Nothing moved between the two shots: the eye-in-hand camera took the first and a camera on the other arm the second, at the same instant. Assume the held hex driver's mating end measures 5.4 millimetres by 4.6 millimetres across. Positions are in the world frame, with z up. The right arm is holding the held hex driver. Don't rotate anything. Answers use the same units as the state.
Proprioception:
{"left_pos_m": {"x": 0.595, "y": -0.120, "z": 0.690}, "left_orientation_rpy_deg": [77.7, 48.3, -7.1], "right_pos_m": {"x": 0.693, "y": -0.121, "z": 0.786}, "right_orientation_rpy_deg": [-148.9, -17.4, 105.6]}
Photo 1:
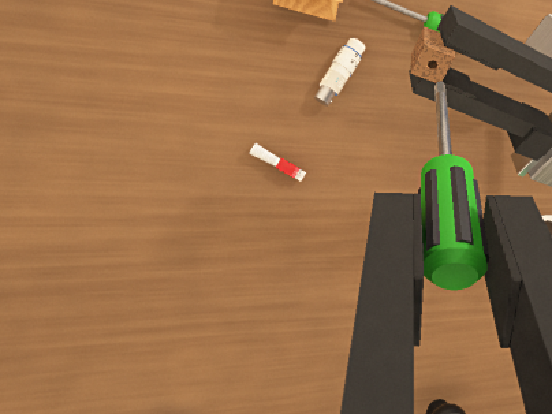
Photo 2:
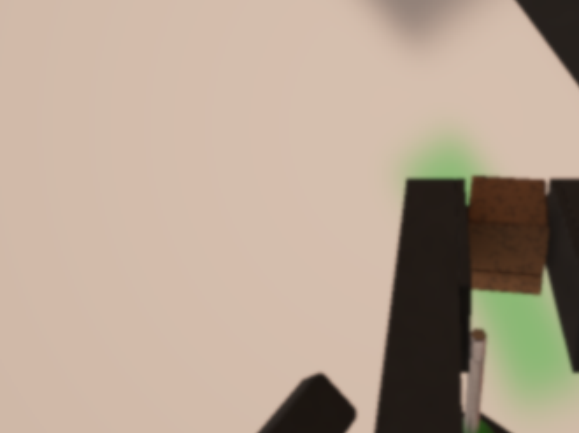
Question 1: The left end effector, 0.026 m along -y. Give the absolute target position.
{"x": 0.595, "y": -0.146, "z": 0.690}
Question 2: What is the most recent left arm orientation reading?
[77.7, 48.3, -7.1]
